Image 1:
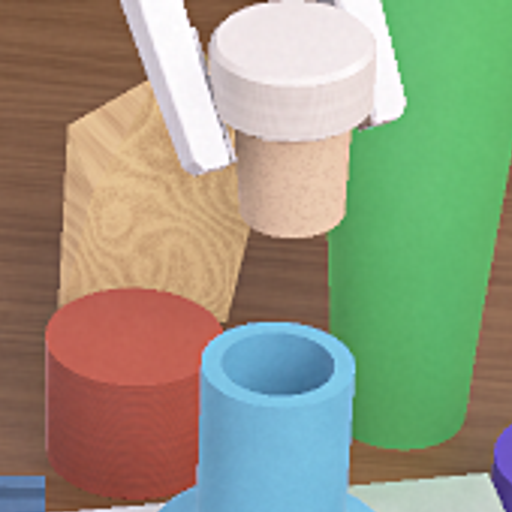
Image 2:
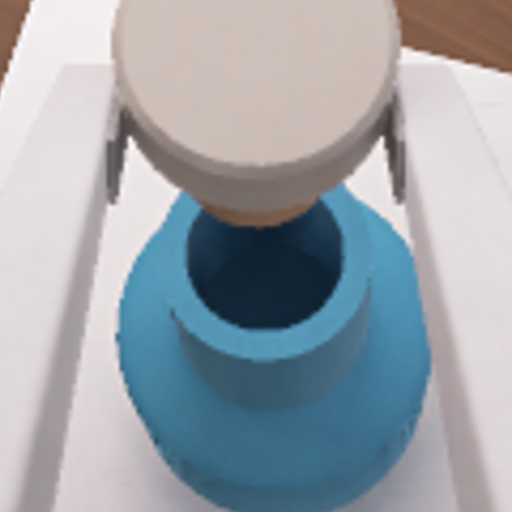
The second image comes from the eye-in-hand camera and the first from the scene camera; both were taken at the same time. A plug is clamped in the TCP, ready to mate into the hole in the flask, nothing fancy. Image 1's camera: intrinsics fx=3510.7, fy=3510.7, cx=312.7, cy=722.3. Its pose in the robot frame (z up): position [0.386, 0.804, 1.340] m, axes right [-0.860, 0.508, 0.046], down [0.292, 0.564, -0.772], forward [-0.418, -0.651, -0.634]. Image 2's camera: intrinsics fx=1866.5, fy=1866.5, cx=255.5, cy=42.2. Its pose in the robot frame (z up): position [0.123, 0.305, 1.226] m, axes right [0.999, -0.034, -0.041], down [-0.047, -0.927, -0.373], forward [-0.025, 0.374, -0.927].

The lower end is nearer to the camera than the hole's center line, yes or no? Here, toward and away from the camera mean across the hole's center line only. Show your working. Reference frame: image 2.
Image 2: lower end at (255, 148), hole at (264, 253)
Image 1: lower end at (292, 209), hole at (278, 364)
Let g be the gap along the axis, d the offset away from image 2's camera, and s the offset to the right in image 2
s ≈ 0.6 mm
In image 2 it looks 11.3 mm out along the axis: 0.27 g + 0.96 d = 11.3
In image 1 it looks 25.9 mm out along the axis: 0.83 g - 0.44 d - 0.33 s = 25.9
Solving: g = 32.8 mm, d = 2.5 mm
=> no
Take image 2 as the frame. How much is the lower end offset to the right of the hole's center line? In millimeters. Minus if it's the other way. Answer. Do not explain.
0.6
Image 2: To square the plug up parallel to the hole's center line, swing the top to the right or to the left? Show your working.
Lower end at (255, 148)
30 mm back along its center line: (255, 46)
If it were straight, that would be at (242, 46)
The difference has a component of 13.0 px to the right
At about 10.67 px/mm, that's 13.0 / 10.67 = 1.2 mm
Its top leans asin(1.2 / 30) = 2° that way, so its lower end points to the left
=> left
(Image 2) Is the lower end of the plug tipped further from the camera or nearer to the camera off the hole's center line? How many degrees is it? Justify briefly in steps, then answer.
If it were straight, the plug would be seen about 19° from end-on
It's seen about 19° from end-on
Its top leans 19 - 19 = 0°
=> 0°
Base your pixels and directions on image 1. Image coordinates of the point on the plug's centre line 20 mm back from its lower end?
(292, 105)
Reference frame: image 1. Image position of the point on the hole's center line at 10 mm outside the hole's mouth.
(280, 315)
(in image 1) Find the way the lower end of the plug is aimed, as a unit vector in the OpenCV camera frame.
[-0.01, 0.76, 0.65]
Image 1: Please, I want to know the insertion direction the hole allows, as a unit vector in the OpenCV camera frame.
[-0.05, 0.77, 0.63]
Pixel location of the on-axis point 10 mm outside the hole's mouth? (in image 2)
(261, 230)
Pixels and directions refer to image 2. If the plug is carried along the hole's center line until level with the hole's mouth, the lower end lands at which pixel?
(266, 232)
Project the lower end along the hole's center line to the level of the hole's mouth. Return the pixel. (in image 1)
(284, 372)
